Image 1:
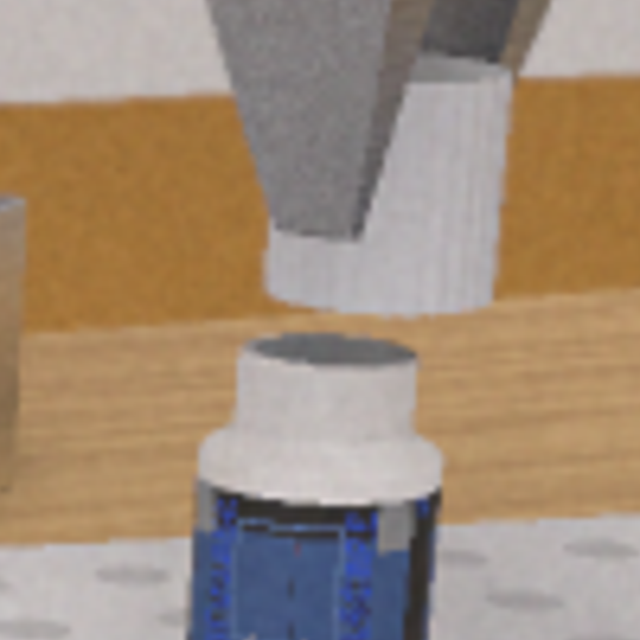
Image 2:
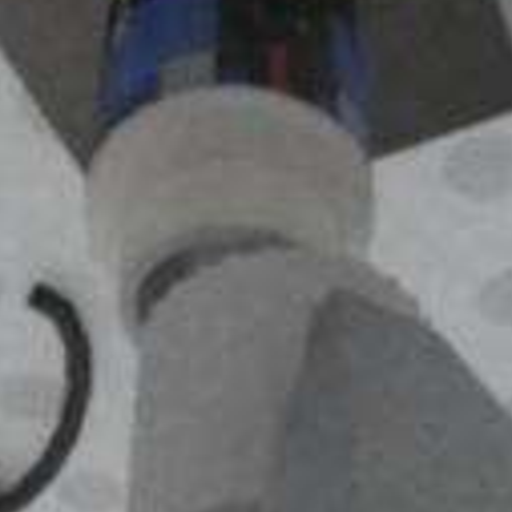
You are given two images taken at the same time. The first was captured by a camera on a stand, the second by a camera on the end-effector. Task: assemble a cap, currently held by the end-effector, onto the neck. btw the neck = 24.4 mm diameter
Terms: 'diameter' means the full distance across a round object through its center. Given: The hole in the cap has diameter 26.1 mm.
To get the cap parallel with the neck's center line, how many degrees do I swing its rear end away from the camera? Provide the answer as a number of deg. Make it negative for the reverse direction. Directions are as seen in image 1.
0

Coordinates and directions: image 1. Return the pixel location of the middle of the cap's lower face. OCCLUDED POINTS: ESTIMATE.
(378, 293)

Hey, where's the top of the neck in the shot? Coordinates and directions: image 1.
(328, 350)

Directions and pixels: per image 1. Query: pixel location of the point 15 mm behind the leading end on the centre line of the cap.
(387, 181)

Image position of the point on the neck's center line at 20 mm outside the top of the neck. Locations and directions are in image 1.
(340, 201)

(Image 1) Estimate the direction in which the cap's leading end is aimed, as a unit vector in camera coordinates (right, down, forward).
[-0.02, 0.92, 0.39]

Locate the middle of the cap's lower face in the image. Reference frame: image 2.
(286, 358)

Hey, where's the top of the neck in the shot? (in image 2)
(227, 309)

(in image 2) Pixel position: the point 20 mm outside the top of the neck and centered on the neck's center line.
(225, 452)

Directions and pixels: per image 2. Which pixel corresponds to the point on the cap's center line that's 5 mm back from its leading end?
(287, 393)

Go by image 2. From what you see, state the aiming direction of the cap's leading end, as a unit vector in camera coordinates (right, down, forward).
[0.01, -0.71, 0.71]

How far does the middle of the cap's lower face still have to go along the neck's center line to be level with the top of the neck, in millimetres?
7.7 mm

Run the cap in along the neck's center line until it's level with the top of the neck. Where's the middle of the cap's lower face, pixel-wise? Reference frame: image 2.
(285, 306)

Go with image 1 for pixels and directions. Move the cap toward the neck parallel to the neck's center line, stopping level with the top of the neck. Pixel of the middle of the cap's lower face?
(373, 350)

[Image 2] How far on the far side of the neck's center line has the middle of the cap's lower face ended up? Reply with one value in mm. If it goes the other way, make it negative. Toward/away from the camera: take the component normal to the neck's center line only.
-0.5

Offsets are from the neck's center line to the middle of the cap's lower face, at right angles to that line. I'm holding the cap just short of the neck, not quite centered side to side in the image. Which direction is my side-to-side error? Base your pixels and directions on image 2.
Rightward.
